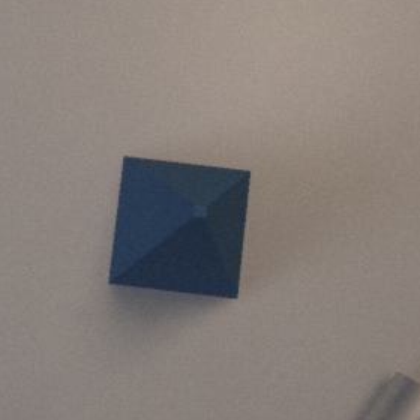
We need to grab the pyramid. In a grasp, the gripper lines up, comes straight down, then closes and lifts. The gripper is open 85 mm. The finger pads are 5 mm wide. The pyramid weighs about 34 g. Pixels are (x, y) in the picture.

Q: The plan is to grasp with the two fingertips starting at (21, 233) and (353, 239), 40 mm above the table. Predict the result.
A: It's held firmly, and lifts cleanly.
